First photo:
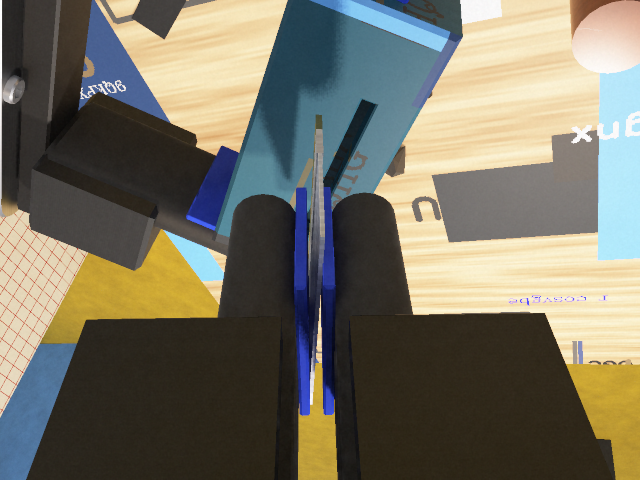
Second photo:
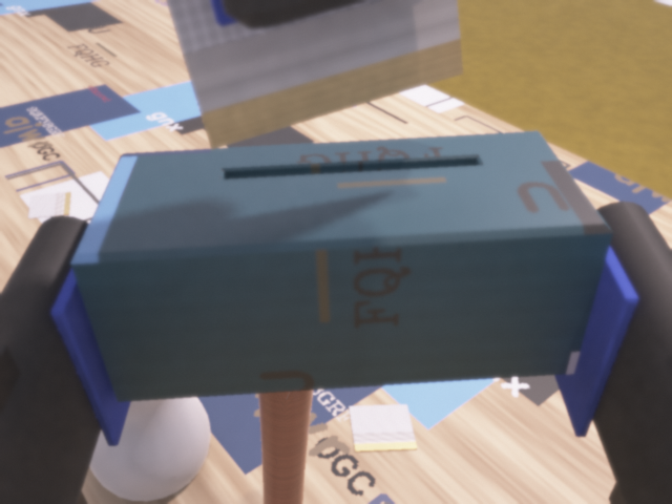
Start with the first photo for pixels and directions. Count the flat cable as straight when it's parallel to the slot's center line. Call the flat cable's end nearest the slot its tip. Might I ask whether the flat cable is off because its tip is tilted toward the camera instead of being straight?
No

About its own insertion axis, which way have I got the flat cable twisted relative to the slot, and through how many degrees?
Counterclockwise, through 16.4 degrees.

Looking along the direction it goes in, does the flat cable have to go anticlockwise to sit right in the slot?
No

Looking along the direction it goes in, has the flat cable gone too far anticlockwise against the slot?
Yes

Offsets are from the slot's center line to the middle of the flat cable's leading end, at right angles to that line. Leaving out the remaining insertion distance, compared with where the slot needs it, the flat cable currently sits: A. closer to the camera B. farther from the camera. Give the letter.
A

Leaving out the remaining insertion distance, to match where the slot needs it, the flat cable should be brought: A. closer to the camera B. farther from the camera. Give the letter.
B

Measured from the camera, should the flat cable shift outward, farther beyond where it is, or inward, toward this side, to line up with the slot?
Outward

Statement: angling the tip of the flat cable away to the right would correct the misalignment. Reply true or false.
true

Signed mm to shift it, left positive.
-2.3 mm

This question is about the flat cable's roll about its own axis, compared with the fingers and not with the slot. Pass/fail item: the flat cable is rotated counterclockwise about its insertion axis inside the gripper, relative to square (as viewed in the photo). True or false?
False

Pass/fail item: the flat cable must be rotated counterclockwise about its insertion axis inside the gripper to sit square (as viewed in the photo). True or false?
True

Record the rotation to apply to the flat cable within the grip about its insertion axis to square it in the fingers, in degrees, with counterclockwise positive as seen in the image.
+3.4°
